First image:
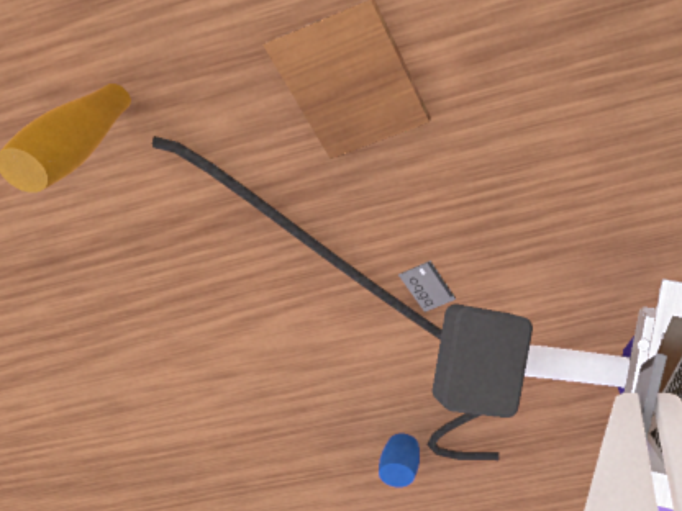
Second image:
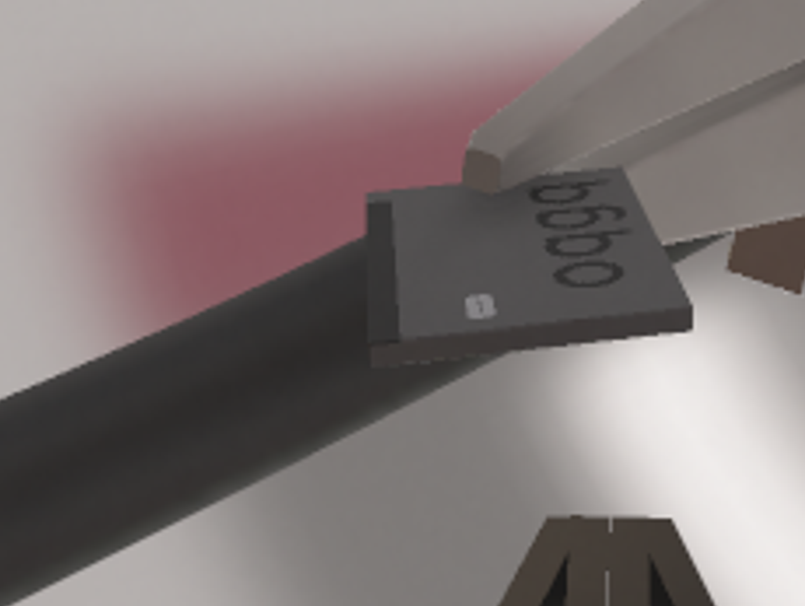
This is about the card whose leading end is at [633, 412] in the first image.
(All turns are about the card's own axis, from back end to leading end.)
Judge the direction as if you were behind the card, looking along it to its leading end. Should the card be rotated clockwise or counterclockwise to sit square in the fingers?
counterclockwise
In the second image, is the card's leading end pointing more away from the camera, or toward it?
toward
